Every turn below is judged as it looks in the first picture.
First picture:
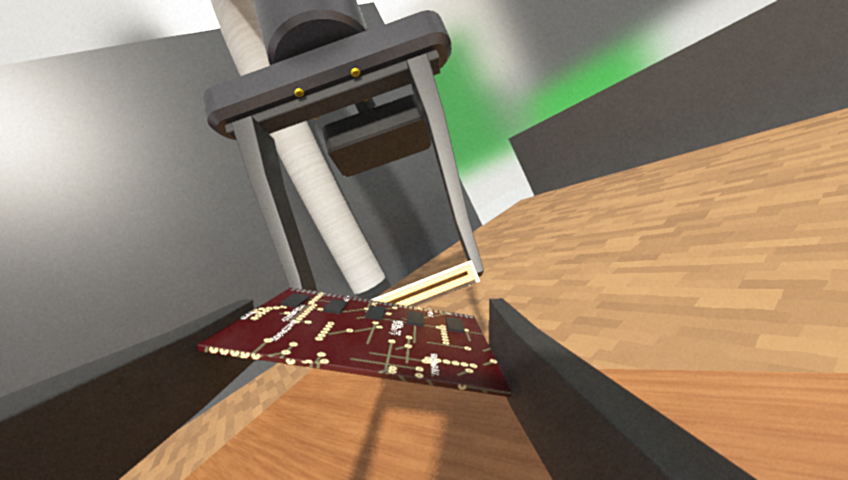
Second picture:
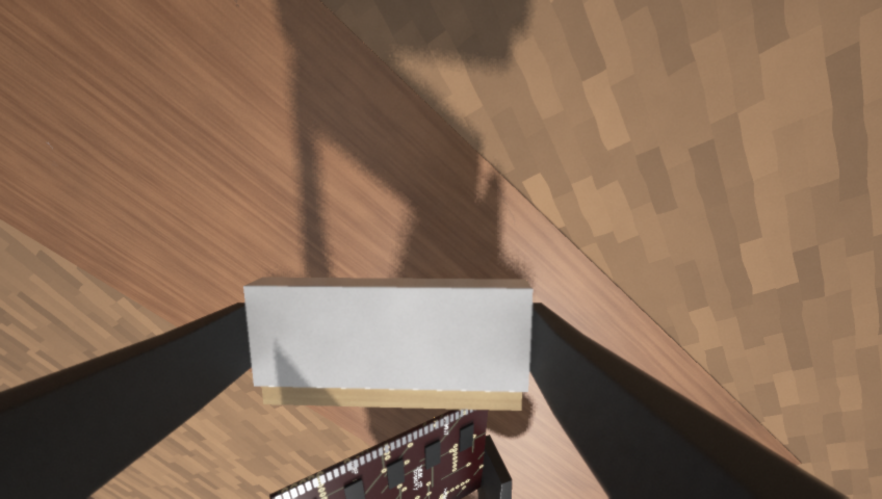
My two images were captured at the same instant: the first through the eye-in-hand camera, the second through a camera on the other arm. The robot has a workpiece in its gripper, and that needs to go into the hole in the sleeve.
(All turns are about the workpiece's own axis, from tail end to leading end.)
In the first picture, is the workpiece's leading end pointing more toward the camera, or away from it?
away
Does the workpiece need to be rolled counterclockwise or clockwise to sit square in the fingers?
counterclockwise
